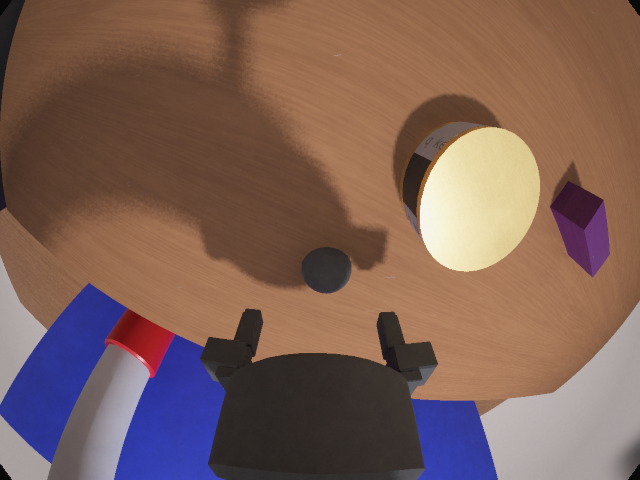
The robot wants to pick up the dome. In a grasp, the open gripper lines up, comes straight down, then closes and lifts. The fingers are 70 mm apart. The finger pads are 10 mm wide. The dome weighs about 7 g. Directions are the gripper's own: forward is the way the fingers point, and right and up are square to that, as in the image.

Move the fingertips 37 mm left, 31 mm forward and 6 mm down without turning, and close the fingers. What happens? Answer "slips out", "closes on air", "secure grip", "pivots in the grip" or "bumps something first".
bumps something first

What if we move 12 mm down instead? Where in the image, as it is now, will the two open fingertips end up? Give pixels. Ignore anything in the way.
[264, 328] and [374, 331]
